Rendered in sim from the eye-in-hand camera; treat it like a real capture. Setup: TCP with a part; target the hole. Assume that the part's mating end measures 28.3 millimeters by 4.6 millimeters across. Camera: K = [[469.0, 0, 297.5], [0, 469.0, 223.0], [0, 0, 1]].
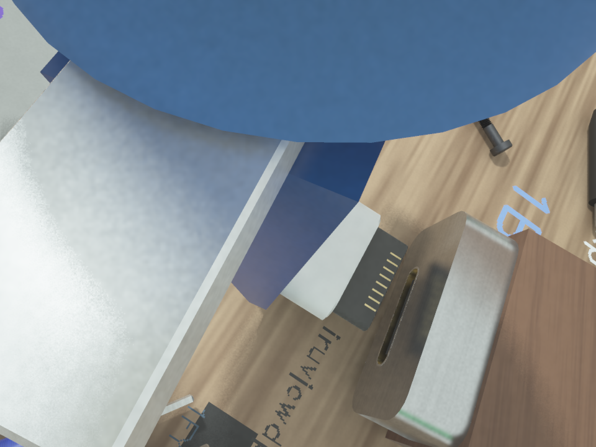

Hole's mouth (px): (398, 314)
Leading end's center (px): (386, 287)
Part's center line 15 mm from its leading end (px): (341, 258)
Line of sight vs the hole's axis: 68 degrees
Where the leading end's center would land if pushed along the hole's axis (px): (404, 296)
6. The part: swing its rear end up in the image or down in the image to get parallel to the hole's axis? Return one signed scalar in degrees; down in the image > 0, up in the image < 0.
+4
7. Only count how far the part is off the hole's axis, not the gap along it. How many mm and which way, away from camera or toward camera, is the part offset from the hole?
1.8 mm away from the camera.
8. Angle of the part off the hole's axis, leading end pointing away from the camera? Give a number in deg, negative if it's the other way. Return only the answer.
-5
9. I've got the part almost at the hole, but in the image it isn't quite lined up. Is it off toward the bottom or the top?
top
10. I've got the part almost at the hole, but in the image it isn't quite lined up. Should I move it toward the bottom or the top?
bottom
